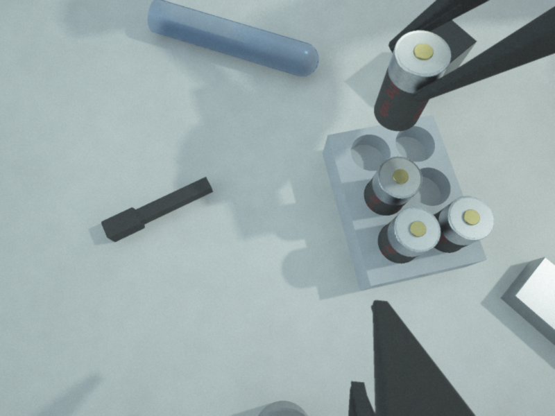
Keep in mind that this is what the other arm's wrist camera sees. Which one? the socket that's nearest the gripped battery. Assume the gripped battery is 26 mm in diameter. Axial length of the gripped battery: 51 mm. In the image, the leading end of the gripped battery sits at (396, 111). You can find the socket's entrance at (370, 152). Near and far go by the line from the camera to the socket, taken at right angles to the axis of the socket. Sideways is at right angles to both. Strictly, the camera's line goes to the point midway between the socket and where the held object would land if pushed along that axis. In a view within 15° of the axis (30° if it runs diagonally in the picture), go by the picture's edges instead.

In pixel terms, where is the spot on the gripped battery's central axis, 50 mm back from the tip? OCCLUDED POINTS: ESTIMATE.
(422, 52)

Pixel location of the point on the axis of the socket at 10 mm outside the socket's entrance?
(374, 145)

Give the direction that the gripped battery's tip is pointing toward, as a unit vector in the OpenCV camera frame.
[0.02, 0.33, 0.94]

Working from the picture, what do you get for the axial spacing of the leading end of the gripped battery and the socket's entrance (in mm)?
44.7 mm

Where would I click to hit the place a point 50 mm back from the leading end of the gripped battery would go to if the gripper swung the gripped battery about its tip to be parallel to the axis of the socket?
(428, 55)

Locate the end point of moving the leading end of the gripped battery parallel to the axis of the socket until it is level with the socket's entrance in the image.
(376, 145)

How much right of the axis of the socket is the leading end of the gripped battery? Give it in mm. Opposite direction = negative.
1.3

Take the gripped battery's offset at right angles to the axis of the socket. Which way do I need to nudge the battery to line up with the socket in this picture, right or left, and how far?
Left, 1.3 mm

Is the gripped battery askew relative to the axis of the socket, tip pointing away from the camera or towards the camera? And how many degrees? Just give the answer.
0°

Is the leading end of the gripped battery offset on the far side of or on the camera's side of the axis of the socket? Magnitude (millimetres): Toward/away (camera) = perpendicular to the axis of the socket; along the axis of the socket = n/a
far side, 6.5 mm

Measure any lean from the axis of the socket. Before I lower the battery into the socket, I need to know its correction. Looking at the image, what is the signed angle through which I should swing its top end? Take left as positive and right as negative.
-3°
